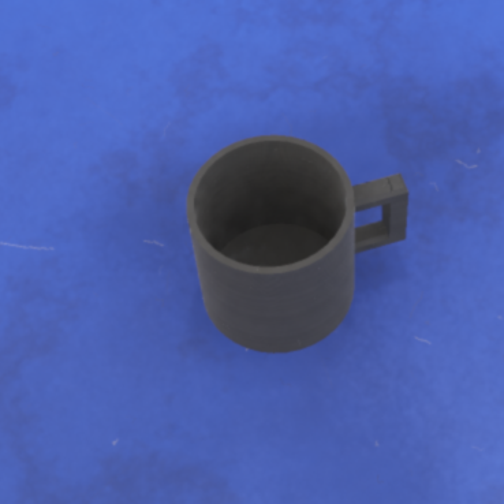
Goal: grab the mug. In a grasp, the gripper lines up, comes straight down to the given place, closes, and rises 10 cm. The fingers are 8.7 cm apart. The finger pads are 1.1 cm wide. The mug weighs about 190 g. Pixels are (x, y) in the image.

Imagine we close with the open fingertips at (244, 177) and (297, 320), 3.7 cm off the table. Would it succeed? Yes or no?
Yes
